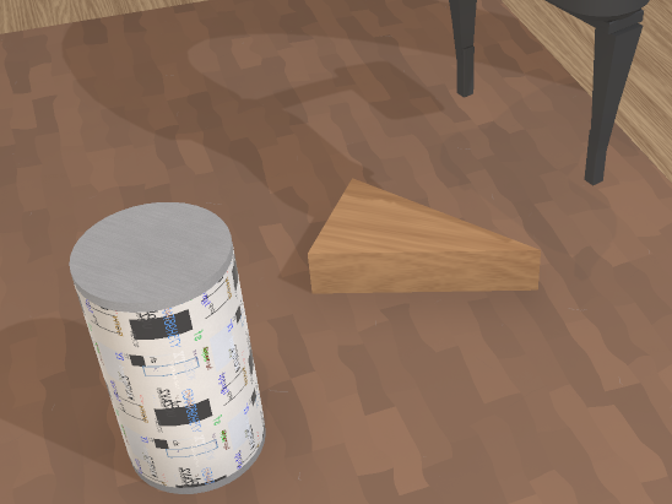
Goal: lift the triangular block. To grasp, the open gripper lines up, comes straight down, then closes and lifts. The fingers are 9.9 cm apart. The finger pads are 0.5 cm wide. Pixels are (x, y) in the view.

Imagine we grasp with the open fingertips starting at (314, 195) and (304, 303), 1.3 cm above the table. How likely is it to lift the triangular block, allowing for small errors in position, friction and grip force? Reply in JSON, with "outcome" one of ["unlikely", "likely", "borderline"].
{"outcome": "unlikely"}
